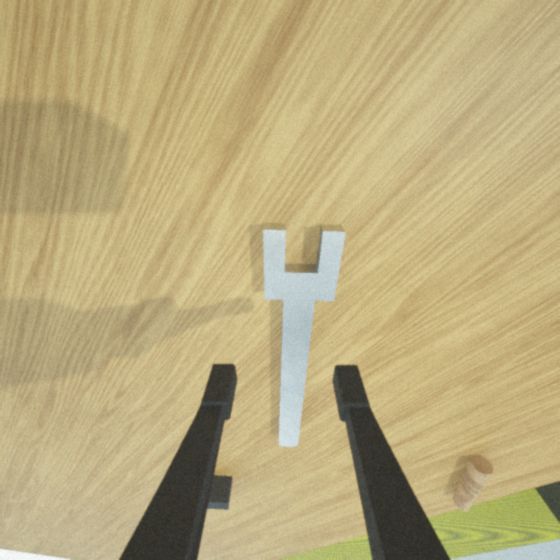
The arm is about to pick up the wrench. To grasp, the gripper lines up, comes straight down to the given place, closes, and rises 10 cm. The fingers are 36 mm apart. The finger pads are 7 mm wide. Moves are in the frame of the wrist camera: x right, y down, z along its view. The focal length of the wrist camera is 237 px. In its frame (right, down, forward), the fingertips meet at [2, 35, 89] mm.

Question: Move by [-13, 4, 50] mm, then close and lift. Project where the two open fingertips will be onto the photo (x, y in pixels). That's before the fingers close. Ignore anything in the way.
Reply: [231, 346] and [292, 346]

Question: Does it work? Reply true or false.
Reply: false

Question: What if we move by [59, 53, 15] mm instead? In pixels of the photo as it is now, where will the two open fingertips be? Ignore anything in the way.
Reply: [376, 478] and [459, 479]

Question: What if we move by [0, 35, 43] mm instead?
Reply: [250, 405] and [315, 406]
